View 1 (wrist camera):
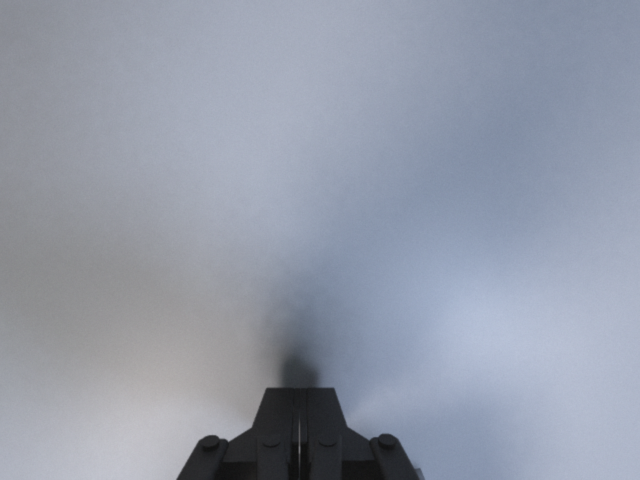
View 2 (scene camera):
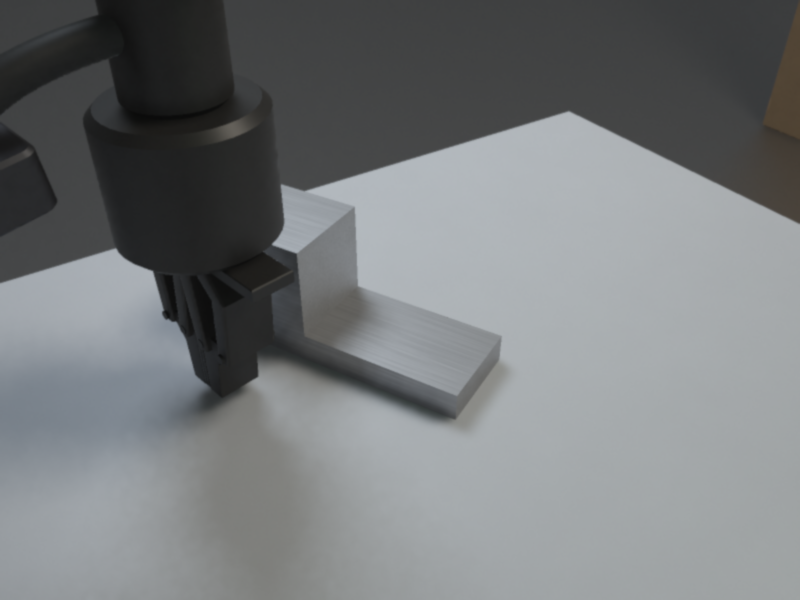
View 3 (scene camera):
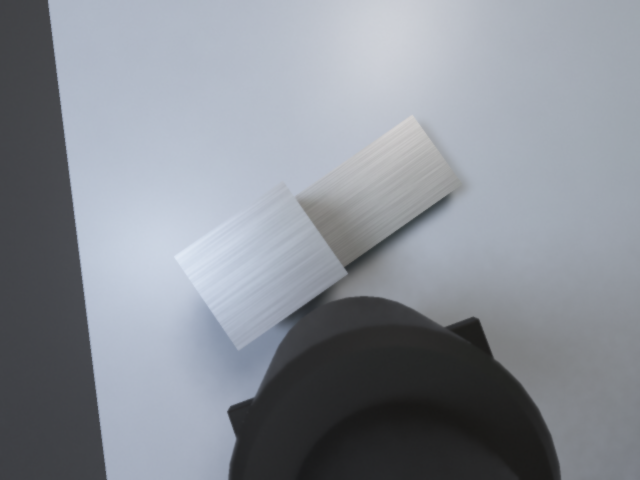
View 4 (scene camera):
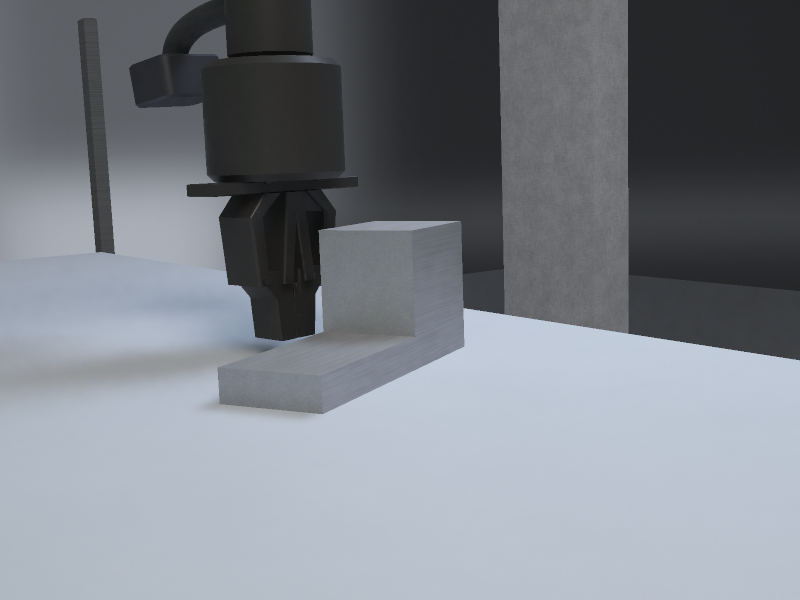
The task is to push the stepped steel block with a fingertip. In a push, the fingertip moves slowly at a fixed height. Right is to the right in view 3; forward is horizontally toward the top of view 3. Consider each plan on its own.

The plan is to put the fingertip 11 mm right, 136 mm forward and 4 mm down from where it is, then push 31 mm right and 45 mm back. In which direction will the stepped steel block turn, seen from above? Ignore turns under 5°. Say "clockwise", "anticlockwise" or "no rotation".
clockwise

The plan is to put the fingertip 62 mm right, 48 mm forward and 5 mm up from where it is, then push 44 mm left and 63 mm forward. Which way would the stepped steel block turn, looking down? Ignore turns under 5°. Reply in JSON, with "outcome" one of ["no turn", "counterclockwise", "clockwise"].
{"outcome": "counterclockwise"}

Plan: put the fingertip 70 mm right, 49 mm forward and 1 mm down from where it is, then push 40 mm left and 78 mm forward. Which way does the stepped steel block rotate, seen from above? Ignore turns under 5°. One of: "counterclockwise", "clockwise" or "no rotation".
counterclockwise

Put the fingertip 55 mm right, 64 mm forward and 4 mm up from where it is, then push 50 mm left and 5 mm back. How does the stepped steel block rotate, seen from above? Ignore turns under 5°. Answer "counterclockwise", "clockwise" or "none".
counterclockwise

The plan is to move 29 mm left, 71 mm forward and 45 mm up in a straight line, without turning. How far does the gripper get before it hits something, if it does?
About 19 mm

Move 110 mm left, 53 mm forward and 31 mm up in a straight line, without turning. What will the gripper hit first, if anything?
The stepped steel block

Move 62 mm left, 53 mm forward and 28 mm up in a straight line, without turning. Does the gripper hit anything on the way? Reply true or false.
true
